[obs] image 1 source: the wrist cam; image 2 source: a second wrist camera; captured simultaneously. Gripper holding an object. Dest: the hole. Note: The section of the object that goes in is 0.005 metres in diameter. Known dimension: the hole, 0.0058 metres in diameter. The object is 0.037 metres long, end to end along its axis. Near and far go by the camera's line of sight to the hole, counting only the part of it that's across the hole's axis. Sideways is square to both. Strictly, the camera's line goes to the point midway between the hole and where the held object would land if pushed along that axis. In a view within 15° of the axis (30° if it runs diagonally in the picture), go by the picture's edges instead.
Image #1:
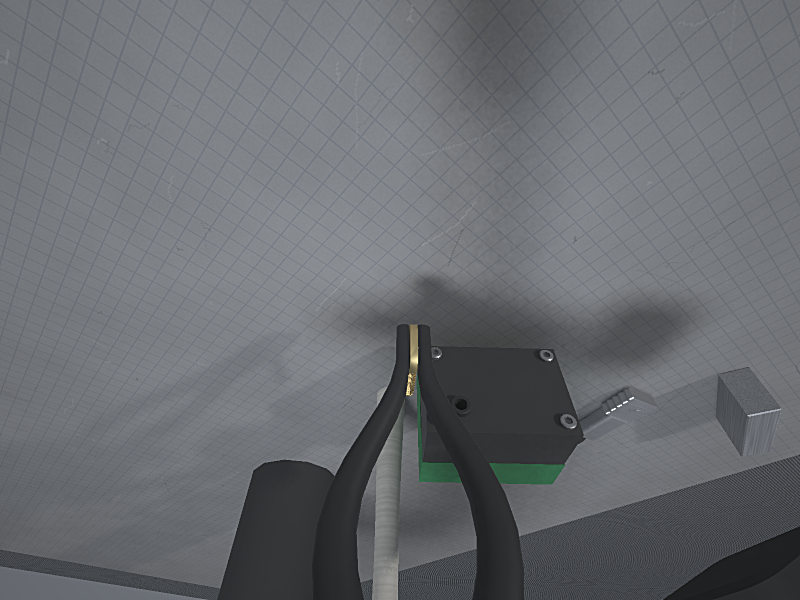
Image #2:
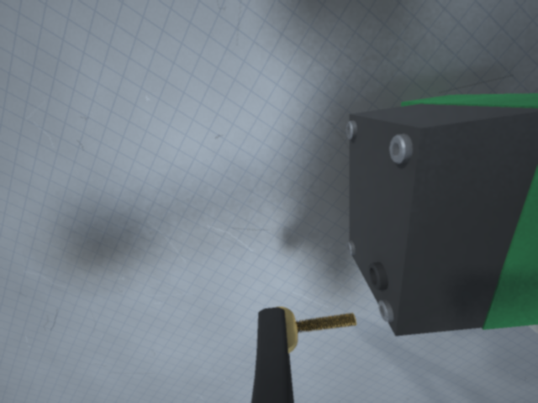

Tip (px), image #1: (408,391)
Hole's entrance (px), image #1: (461,404)
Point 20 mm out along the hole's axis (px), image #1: (467,376)
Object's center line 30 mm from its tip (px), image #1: (412,348)
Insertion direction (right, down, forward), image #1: [-0.03, 0.73, 0.68]
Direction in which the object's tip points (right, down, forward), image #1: [-0.04, 0.70, 0.71]
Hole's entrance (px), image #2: (373,276)
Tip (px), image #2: (354,319)
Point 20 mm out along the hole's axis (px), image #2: (315,282)
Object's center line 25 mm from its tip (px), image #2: (292,327)
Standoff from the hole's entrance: 5.5 mm
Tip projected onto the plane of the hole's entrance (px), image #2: (368,317)
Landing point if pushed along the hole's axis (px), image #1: (407,398)
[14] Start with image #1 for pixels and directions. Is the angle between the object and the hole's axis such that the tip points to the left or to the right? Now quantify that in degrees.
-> Left, 1.4°
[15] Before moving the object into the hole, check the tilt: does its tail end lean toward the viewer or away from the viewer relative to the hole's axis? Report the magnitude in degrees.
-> Toward, 2.5°
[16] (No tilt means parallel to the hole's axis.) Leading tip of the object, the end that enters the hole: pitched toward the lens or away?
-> Away
